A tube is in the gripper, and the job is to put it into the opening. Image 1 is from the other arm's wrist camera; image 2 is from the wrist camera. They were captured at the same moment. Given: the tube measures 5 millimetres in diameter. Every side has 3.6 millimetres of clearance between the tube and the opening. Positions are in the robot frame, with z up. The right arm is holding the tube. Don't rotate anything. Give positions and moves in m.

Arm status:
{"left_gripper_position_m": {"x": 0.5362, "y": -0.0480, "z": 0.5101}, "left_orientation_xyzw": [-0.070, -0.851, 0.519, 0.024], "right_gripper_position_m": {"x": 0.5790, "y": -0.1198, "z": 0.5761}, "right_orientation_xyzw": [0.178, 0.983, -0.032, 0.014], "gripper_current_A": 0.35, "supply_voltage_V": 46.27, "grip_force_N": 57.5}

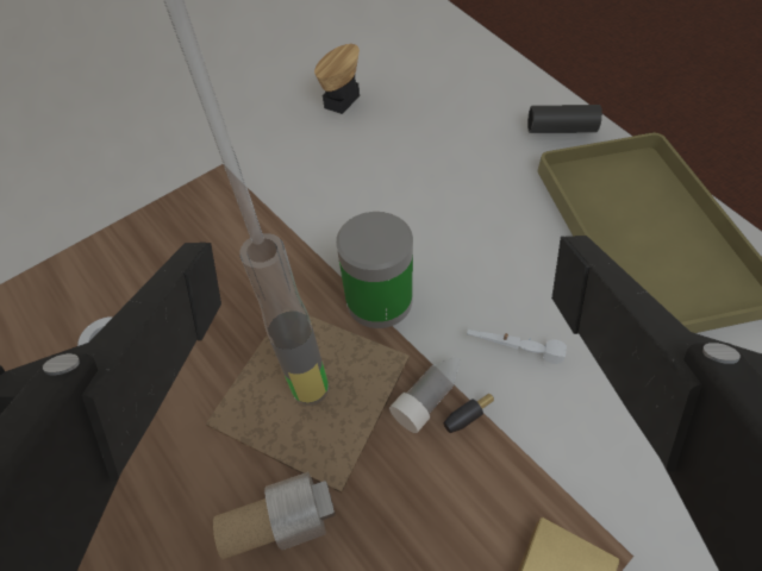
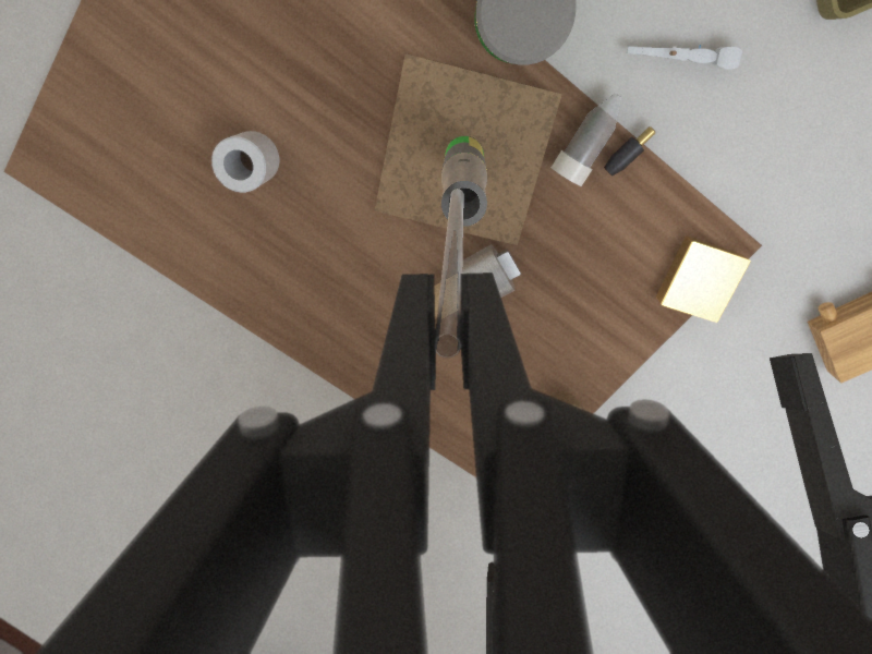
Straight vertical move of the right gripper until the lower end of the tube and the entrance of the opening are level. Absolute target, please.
{"x": 0.5790, "y": -0.1198, "z": 0.5744}
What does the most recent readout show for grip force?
57.5 N
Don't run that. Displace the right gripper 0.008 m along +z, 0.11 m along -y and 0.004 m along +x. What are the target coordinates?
{"x": 0.5830, "y": -0.2298, "z": 0.5841}
